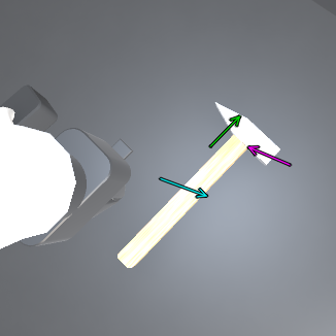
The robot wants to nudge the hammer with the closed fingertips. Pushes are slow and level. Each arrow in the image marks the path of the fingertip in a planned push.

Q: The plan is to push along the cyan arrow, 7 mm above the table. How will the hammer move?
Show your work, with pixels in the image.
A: The push goes from [160, 178] to [206, 195].
In the image, it goes mostly right.
The center of mass is at [241, 143].
The push's line passes below the center of mass.
Pushing right, below the center of mass, turns it counterclockwise.
Answer: It slides, and turns counterclockwise by about 25° (seen from above).
